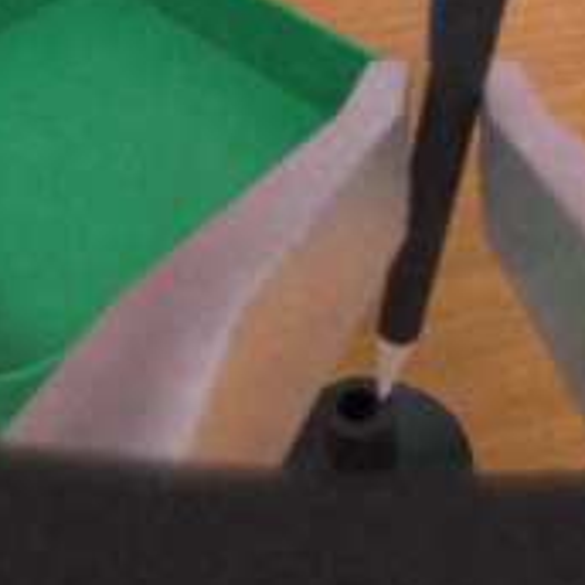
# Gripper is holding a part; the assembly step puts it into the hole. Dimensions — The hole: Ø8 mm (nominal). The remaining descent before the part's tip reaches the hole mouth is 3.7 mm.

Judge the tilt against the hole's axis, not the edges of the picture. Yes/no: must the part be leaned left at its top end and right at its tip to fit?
yes
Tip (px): x=382, y=395
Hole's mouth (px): x=356, y=405
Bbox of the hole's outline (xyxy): [336, 388, 377, 422]
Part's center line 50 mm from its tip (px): x=424, y=218
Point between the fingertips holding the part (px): x=444, y=119
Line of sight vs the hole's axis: 32°
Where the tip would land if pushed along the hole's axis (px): x=383, y=405
